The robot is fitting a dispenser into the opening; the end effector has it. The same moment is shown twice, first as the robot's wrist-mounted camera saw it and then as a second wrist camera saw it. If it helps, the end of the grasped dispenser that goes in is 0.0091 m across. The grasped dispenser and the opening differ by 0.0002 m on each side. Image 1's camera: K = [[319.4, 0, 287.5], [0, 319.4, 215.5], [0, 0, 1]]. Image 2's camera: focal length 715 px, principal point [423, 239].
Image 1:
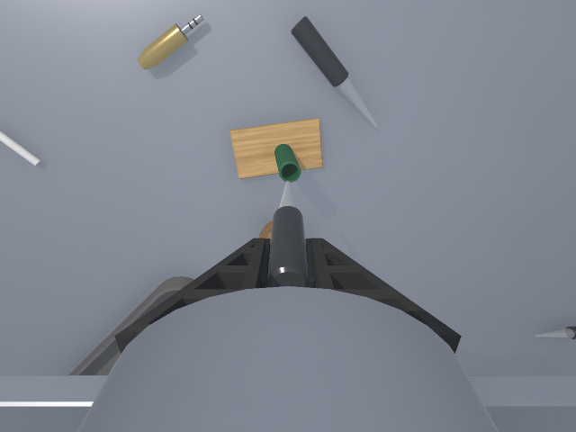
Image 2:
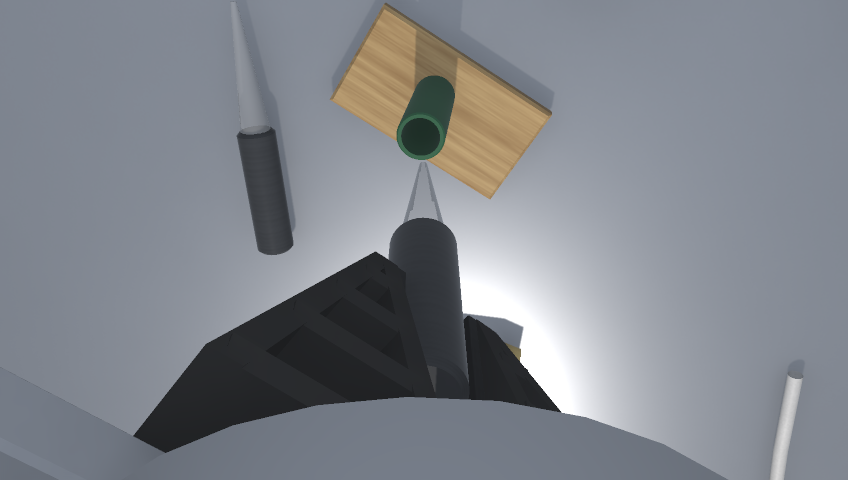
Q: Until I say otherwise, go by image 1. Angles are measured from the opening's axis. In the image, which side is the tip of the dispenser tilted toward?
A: Right
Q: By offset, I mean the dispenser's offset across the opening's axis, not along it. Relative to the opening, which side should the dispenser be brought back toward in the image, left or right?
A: Right
